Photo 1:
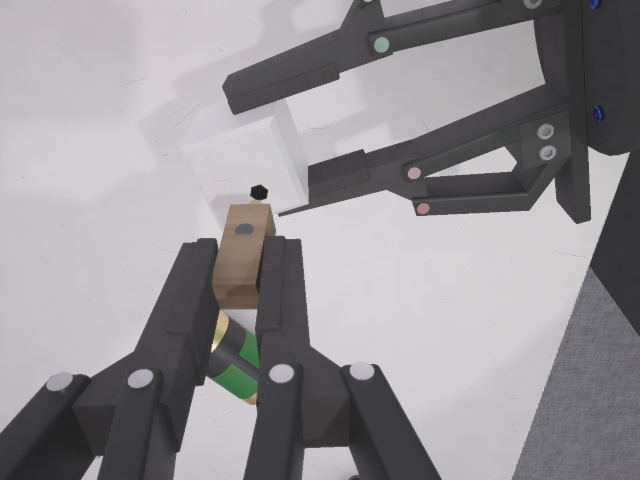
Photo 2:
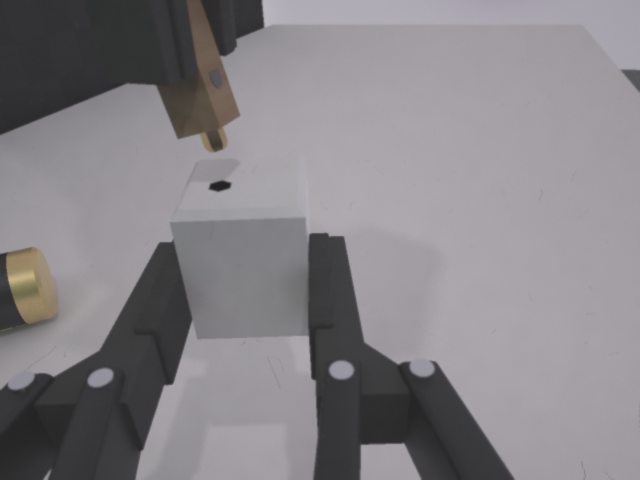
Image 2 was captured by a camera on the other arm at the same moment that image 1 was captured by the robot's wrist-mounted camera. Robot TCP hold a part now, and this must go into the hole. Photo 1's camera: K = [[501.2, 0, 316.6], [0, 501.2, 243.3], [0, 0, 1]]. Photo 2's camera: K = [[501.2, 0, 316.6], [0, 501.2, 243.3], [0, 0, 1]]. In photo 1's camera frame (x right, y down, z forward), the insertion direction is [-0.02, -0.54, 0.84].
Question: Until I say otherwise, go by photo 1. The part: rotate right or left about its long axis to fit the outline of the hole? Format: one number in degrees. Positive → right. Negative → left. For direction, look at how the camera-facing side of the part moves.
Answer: -14

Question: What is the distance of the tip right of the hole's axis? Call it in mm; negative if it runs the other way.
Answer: -0.2

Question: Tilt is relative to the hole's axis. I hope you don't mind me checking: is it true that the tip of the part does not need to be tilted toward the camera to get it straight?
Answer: Yes

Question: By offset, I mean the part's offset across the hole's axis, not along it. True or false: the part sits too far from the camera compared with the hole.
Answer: False

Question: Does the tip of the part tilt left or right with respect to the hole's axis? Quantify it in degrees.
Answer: 2° right

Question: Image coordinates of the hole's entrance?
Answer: (259, 192)

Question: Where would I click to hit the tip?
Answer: (256, 204)

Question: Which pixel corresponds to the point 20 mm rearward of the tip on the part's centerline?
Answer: (246, 254)

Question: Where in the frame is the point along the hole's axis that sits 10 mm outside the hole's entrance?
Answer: (256, 207)

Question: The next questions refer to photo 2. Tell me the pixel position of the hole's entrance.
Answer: (220, 185)

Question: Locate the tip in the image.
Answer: (218, 149)

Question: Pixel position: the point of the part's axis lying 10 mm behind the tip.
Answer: (203, 109)

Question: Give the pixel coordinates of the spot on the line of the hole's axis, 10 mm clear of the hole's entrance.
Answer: (214, 149)

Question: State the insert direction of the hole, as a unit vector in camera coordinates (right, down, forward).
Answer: [0.04, 0.82, 0.56]

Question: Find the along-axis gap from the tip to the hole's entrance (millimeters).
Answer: 10.1

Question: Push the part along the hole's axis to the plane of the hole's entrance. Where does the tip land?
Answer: (224, 186)

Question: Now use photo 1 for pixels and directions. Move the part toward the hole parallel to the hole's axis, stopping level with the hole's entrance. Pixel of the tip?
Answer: (258, 189)
